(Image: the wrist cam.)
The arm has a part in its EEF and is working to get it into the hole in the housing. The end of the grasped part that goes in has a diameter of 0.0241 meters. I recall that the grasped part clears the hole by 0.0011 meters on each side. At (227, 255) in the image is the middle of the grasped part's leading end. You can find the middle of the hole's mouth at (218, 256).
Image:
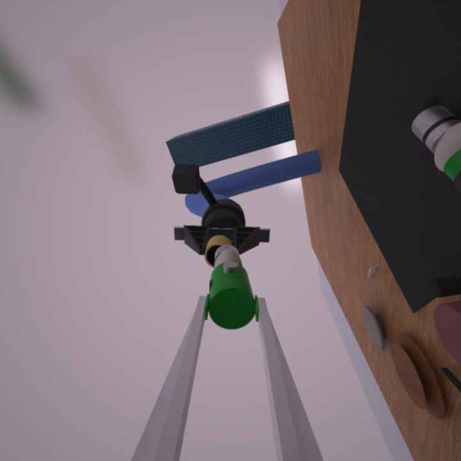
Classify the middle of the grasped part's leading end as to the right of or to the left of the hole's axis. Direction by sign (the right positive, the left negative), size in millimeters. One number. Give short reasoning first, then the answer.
Leading end at (227, 255), hole at (218, 256)
Gap along the axis ≈ 26.5 mm
Pushed straight in, it lands at (227, 246)
Its miss has a component of 8.3 px to the right
Scale that way ≈ 0.91 px/mm
Offset = 8.3 / 0.91 = 9.1 mm
Final answer: 9.1
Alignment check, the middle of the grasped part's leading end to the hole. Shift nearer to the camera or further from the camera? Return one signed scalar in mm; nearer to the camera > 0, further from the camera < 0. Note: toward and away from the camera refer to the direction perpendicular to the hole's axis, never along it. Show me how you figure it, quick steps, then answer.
Leading end at (227, 255), hole at (218, 256)
Gap along the axis ≈ 26.5 mm
Pushed straight in, it lands at (227, 246)
Its miss has a component of 11.2 px nearer to the camera
Scale that way ≈ 0.84 px/mm
Offset = 11.2 / 0.84 = 13.3 mm
Final answer: -13.3
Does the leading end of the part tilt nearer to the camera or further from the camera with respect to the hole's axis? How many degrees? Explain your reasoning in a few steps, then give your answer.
If it were straight, the part would be seen about 24° from end-on
It's seen about 21° from end-on
Its rear end leans 24 - 21 = 3° nearer to the camera, so its leading end points further from the camera
Final answer: Further, 3 degrees
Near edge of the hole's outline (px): (219, 245)
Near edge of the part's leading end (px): (228, 245)
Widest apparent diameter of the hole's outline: 24 px
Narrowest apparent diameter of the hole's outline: 22 px
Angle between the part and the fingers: 5 degrees
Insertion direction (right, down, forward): [0.02, -0.30, 0.95]
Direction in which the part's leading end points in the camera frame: [-0.05, -0.26, 0.96]
